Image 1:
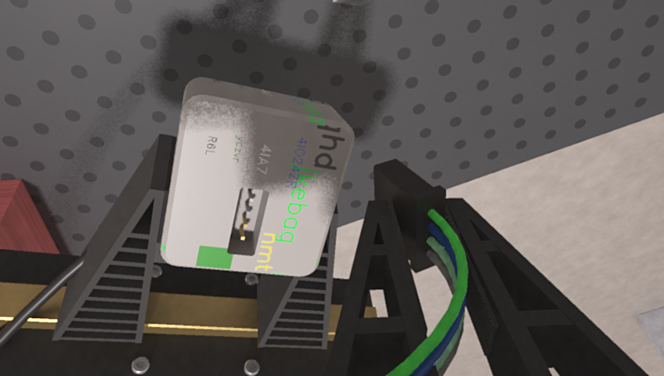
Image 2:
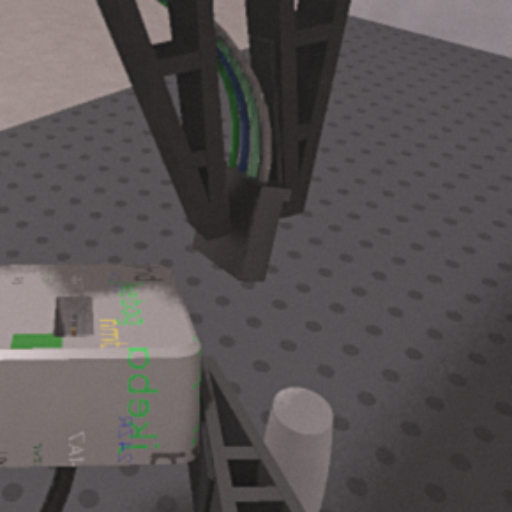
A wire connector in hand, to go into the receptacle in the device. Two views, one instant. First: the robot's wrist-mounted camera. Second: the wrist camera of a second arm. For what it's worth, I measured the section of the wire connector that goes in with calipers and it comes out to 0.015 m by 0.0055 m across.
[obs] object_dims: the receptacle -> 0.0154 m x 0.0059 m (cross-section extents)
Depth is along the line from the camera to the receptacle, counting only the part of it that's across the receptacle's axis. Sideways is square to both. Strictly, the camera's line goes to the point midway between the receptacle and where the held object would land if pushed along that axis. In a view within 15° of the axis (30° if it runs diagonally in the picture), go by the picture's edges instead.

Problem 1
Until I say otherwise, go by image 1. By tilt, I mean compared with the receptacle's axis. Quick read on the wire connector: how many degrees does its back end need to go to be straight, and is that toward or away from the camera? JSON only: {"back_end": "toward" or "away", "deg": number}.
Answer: {"back_end": "toward", "deg": 8}

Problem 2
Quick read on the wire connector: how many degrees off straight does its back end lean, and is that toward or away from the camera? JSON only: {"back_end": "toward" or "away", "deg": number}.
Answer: {"back_end": "away", "deg": 8}

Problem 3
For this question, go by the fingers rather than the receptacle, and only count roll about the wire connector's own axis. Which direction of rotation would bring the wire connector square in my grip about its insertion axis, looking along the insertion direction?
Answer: Clockwise

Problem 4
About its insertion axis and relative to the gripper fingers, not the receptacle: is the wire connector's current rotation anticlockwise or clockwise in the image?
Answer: anticlockwise

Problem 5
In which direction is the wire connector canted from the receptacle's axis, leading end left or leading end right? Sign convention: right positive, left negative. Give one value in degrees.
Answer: -8

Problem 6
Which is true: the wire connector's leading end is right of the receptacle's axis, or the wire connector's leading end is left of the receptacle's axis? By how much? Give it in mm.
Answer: right, 28.2 mm

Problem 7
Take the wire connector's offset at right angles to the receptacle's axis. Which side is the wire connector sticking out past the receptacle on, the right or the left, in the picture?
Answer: right

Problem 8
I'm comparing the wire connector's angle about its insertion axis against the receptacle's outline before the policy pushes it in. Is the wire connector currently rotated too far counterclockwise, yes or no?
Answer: Yes.

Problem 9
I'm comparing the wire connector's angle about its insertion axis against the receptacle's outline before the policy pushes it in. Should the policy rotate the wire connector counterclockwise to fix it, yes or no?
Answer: No.
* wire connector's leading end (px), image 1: (385, 192)
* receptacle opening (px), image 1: (247, 223)
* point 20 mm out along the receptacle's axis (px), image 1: (258, 279)
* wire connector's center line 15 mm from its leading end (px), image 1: (427, 230)
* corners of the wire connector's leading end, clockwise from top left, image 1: (372, 164), (396, 157), (397, 218), (374, 226)
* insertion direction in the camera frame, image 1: [-0.24, -0.41, 0.88]
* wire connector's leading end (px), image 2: (226, 263)
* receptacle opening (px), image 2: (73, 315)
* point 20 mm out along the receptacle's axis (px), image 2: (73, 185)
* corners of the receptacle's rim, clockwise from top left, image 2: (56, 296), (92, 296), (94, 336), (52, 337)
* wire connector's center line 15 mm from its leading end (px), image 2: (245, 178)
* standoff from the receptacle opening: 3.5 mm
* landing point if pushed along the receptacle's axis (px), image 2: (226, 283)
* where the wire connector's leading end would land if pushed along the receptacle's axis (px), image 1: (379, 185)

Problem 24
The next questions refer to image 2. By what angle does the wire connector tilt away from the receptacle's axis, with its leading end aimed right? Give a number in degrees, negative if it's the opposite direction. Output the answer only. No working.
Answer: -12

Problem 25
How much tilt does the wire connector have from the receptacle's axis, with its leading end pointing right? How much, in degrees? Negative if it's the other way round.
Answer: -12

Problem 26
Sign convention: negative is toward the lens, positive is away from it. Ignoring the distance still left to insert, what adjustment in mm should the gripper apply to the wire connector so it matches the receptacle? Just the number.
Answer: -15.2

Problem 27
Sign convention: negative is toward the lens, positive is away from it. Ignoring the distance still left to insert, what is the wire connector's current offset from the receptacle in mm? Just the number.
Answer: 15.2
